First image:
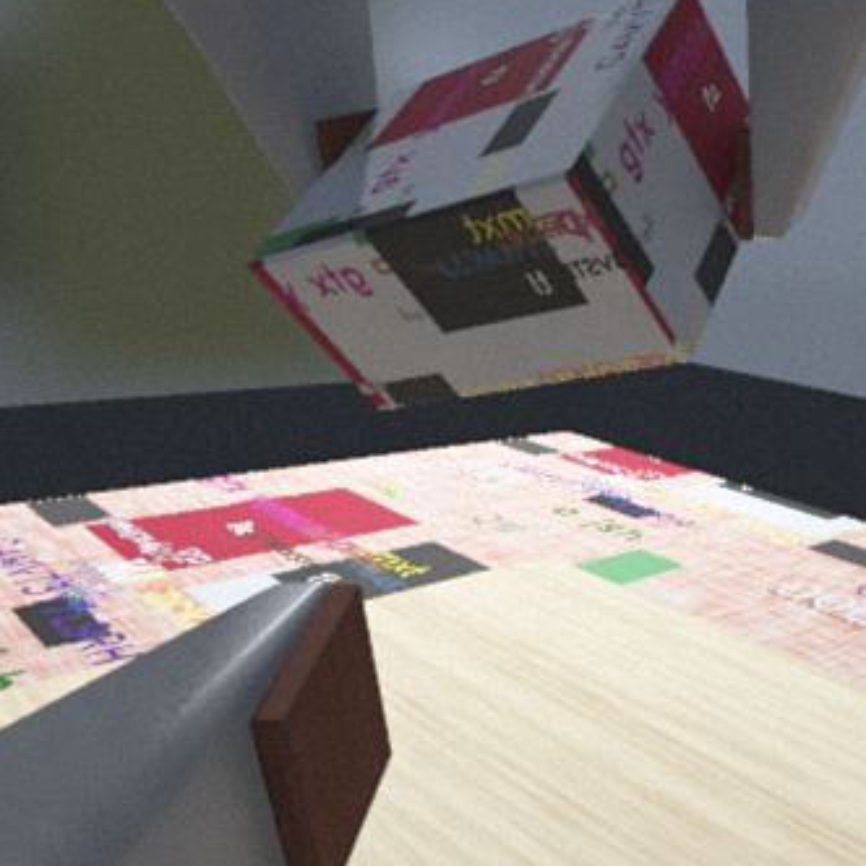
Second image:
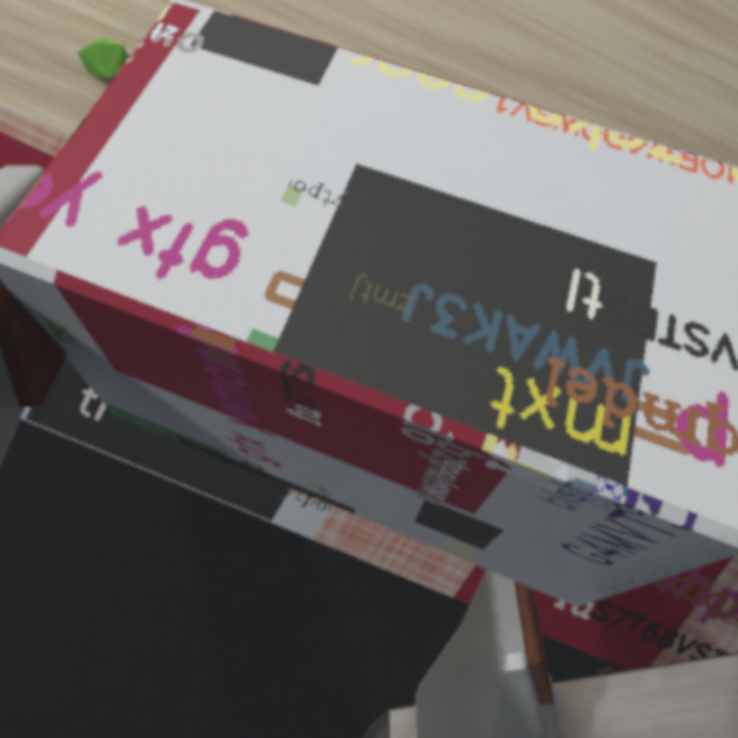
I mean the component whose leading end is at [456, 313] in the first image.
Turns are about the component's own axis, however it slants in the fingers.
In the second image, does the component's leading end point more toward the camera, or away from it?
Away
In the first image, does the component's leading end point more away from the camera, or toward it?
Toward
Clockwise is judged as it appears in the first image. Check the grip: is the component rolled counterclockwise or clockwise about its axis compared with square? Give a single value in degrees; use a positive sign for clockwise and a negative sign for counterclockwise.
-19
